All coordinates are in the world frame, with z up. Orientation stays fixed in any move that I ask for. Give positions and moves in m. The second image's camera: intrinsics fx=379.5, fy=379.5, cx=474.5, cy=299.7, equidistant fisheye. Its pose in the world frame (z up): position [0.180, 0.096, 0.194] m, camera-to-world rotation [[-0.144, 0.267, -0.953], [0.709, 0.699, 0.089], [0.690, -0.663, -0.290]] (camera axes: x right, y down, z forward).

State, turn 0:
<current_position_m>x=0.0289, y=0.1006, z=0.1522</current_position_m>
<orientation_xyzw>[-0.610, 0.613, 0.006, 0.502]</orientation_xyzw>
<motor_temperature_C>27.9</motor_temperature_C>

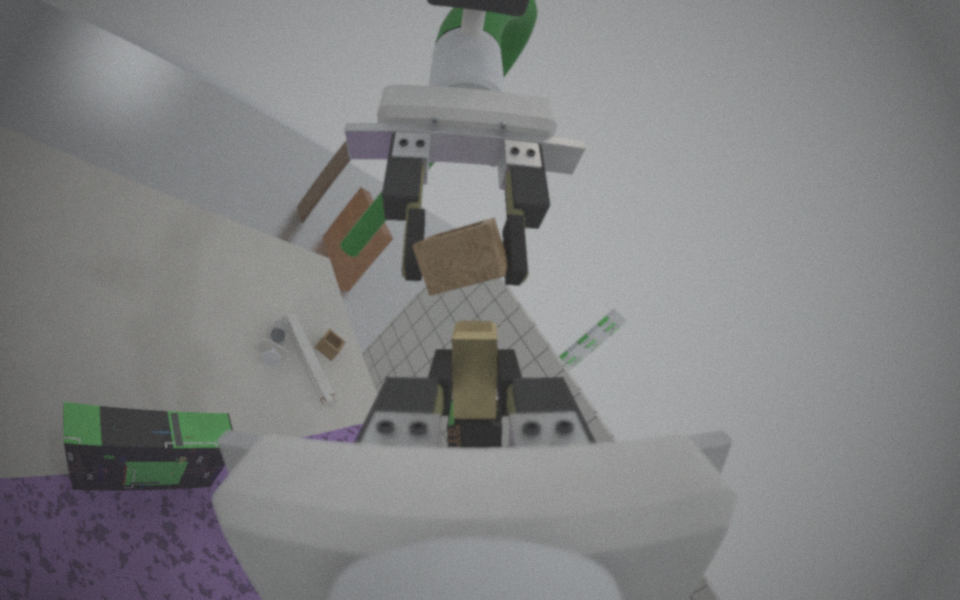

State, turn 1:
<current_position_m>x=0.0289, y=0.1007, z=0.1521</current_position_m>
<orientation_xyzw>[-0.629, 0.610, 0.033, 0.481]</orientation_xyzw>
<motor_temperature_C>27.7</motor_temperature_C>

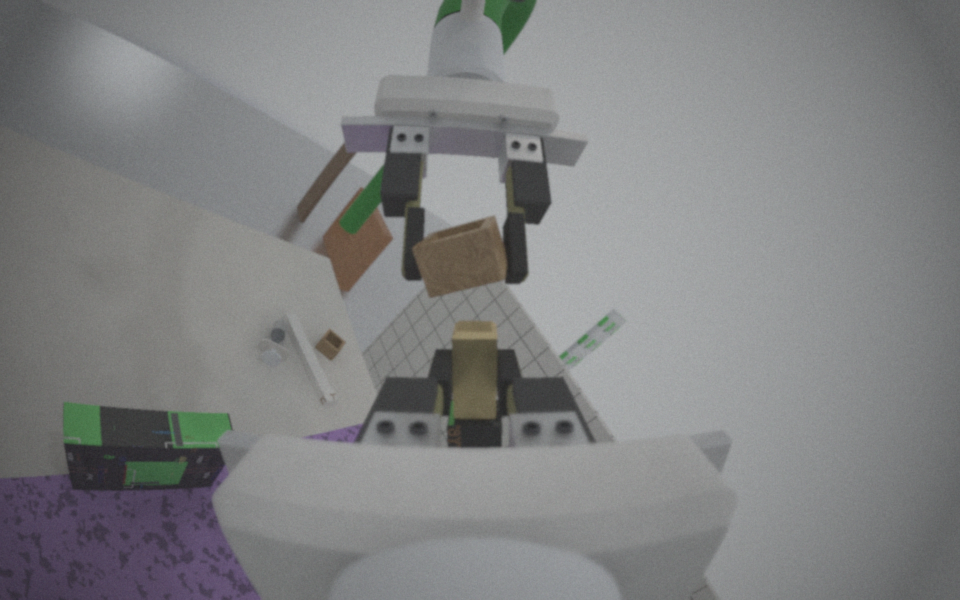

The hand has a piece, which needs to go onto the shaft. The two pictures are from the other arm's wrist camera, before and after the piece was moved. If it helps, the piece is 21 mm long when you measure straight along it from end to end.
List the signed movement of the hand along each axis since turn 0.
x=0.0000, y=0.0001, z=-0.0001

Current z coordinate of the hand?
0.1521 m

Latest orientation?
[-0.629, 0.610, 0.033, 0.481]
